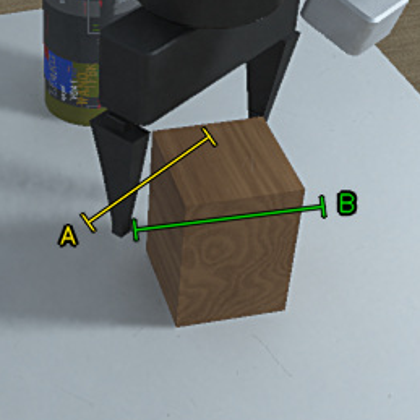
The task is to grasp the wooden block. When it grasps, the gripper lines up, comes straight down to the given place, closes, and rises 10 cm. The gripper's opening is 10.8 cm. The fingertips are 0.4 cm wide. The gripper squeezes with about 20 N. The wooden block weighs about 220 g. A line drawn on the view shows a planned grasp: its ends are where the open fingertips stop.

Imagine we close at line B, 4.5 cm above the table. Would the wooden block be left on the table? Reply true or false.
false
